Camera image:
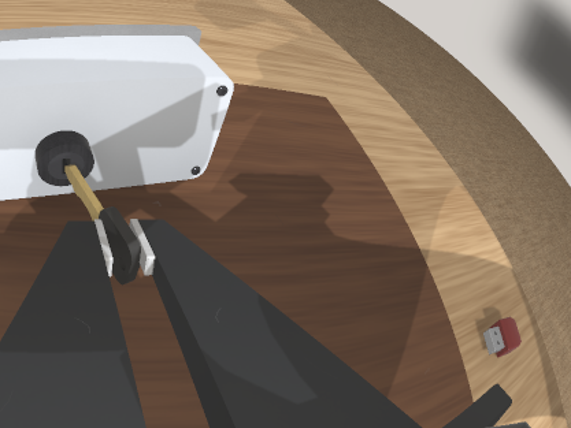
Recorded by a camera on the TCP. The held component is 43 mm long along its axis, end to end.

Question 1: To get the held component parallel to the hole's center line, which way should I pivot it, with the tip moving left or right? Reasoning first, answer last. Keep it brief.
Tip at (67, 167)
30 mm back along its center line: (110, 235)
If it were straight, that would be at (86, 241)
The difference has a component of 24.6 px right
At about 3.56 px/mm, that's 24.6 / 3.56 = 6.9 mm
Its rear end leans asin(6.9 / 30) = 13° that way, so its tip points left
=> Right

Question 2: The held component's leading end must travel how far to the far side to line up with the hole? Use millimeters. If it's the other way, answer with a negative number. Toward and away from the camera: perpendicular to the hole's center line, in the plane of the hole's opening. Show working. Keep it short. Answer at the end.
Tip at (67, 167), hole at (66, 166)
Gap along the axis ≈ 3.6 mm
Pushed straight in, it lands at (66, 160)
Its miss has a component of 5.8 px to the near side
Scale that way ≈ 2.1 px/mm
Offset = 5.8 / 2.1 = 2.8 mm
=> +2.8
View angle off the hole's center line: 45°
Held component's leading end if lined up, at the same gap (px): (68, 173)
